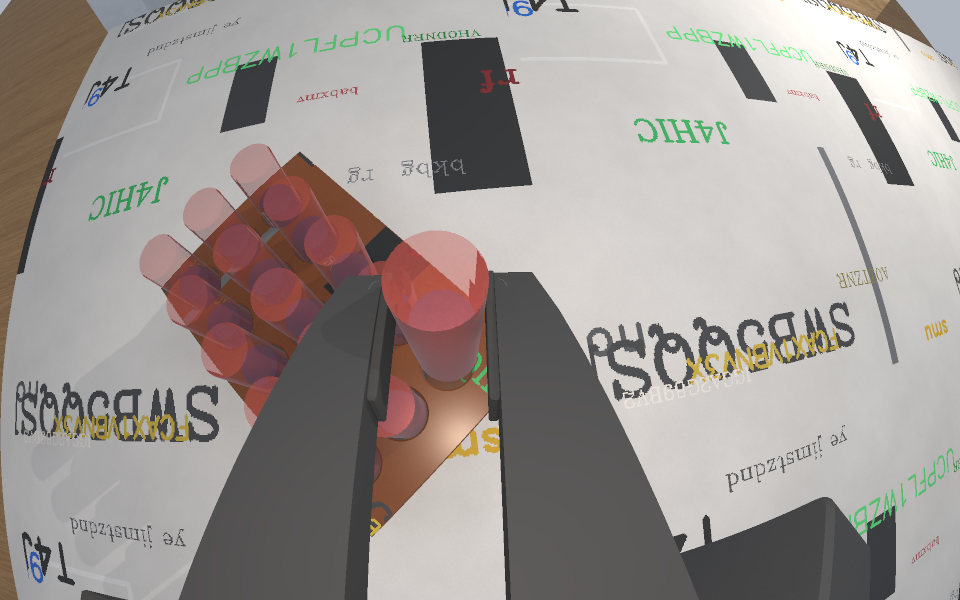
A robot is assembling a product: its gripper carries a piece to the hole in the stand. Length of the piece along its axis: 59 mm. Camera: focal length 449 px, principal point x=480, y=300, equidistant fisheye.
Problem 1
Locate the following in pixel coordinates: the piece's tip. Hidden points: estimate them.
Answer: x=447, y=352

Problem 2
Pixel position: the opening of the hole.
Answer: x=446, y=363

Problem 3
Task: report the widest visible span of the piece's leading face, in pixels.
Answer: 54 px

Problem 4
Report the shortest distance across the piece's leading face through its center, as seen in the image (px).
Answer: 52 px

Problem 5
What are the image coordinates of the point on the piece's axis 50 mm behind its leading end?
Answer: x=437, y=296

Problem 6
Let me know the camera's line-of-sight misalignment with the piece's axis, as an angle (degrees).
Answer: 11.4 degrees

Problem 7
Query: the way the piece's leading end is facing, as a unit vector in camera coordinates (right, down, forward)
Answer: [-0.04, 0.31, 0.95]

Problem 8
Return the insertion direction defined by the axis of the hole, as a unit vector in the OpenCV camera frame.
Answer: [-0.03, 0.31, 0.95]

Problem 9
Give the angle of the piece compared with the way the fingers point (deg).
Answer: 68.3 degrees

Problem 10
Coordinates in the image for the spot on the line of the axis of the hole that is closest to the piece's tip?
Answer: x=443, y=346

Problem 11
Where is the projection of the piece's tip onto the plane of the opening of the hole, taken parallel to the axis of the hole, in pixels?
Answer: x=450, y=367

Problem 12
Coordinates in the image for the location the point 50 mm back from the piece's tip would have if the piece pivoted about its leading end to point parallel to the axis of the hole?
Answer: x=437, y=296

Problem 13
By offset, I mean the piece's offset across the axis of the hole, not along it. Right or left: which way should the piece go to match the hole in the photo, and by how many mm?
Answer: Left, 1.3 mm

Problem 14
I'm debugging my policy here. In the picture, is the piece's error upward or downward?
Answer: Downward

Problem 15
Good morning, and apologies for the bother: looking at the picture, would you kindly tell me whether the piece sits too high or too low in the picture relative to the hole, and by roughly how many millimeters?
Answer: Too low, by 1.6 mm

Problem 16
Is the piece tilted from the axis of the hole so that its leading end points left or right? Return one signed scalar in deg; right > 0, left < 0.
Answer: -0.1
